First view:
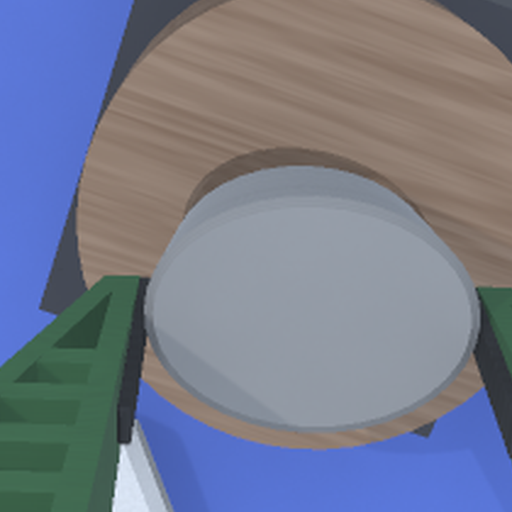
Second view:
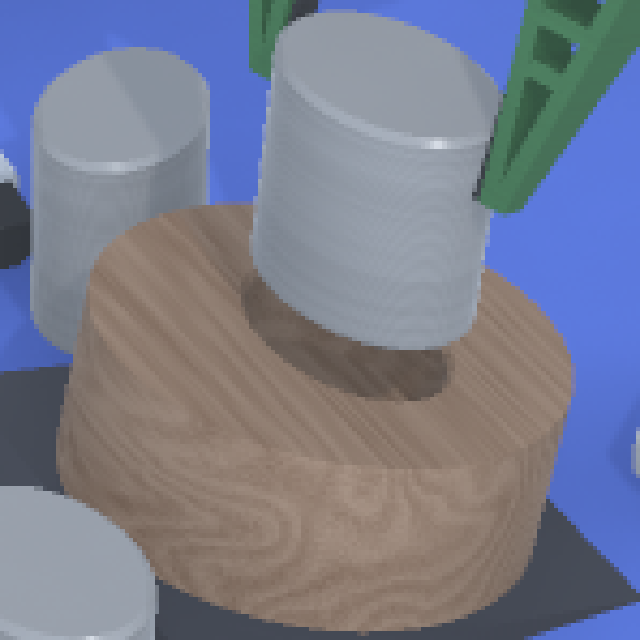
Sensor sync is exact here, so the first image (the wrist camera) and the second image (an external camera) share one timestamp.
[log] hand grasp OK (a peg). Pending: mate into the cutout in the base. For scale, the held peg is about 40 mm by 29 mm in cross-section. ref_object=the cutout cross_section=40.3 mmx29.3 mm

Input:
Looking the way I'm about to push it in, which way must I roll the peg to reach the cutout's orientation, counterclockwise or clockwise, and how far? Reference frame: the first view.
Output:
Clockwise, 17°.
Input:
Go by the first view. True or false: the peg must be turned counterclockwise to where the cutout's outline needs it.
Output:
False
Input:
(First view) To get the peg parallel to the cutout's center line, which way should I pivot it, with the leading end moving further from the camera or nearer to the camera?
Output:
Nearer
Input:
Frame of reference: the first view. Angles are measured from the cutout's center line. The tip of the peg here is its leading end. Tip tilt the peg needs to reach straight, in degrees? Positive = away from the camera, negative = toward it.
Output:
-9°
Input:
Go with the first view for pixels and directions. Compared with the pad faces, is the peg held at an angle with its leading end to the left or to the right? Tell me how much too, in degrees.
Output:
Right, 2°
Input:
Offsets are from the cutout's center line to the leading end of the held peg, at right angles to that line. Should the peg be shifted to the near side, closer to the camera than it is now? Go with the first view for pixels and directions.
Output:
No
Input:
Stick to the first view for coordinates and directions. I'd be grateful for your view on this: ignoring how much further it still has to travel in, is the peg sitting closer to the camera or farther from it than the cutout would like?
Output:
closer
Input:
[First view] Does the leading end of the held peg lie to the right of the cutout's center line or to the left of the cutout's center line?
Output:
Left
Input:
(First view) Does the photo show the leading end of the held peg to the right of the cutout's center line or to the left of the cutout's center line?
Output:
Left
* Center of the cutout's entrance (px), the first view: (310, 247)
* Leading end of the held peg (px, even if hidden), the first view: (302, 260)
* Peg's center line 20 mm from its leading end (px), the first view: (306, 285)
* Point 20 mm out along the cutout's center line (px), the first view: (316, 290)
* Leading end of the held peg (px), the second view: (361, 283)
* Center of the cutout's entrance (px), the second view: (346, 328)
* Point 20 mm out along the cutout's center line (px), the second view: (371, 220)
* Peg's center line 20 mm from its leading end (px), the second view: (375, 180)
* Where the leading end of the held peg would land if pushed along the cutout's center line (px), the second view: (349, 335)
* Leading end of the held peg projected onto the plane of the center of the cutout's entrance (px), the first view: (299, 240)
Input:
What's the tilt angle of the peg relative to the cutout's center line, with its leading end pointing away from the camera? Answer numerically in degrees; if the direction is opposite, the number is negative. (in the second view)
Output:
8
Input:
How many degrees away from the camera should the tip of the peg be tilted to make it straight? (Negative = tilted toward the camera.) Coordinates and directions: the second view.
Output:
-8°
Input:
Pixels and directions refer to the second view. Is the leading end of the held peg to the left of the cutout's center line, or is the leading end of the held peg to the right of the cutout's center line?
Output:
Right
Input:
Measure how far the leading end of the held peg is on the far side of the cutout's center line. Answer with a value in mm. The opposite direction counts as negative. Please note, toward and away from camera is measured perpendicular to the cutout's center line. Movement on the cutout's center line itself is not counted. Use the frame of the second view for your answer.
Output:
-1.9
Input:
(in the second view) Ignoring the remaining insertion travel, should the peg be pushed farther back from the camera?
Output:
Yes.
